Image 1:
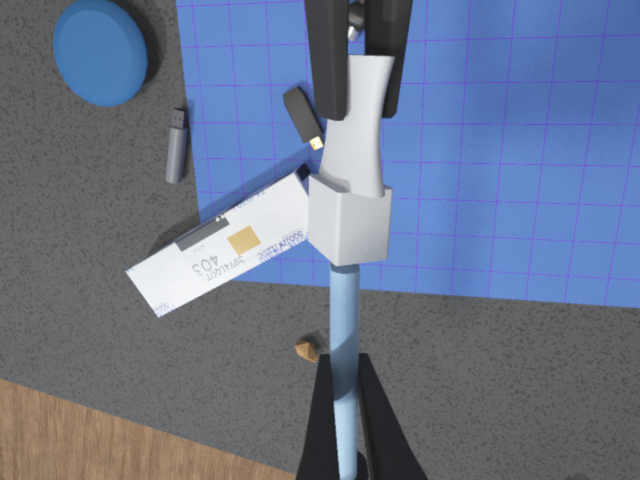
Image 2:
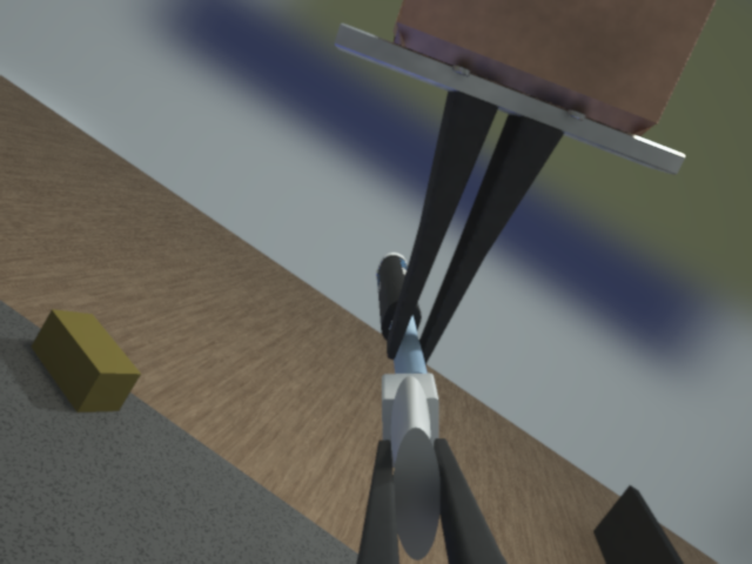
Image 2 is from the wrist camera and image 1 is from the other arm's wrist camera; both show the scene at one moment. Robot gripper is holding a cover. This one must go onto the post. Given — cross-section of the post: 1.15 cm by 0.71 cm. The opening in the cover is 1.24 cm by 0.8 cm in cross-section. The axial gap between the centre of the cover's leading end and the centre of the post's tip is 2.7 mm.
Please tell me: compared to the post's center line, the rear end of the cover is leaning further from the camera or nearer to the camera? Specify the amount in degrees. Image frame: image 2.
Nearer, 2°
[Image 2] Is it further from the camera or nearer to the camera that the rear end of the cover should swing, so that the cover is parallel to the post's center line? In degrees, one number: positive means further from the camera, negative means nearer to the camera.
+2
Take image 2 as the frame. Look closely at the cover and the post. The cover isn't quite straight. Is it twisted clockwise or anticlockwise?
anticlockwise
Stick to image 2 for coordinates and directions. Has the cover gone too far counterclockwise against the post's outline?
Yes
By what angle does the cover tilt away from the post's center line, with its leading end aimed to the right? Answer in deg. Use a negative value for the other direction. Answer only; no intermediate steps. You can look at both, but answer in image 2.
+1
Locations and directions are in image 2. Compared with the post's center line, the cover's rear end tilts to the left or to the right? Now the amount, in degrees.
Left, 1°
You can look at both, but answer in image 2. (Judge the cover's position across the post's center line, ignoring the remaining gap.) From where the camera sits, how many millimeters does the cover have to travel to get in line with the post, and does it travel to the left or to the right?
2 mm, to the right
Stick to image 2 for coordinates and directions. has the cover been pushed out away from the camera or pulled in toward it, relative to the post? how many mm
pushed out away from the camera, 3 mm
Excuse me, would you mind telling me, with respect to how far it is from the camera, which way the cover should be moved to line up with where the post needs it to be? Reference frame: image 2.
Nearer the camera
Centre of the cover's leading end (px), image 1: (346, 249)
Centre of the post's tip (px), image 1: (344, 264)
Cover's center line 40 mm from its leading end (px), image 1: (354, 81)
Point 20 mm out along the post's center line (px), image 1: (345, 184)
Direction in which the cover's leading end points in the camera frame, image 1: [-0.03, 0.94, 0.34]
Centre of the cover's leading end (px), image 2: (407, 405)
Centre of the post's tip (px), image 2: (413, 390)
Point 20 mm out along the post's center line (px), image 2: (419, 424)
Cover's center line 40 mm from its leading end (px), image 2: (415, 481)
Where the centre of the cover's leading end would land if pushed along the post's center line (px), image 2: (407, 400)
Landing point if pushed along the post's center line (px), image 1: (346, 259)
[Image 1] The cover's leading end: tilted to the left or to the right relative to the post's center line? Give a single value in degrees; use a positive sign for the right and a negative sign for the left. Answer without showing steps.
-2
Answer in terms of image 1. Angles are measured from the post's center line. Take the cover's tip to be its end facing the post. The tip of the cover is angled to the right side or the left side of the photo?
It is angled to the left side.
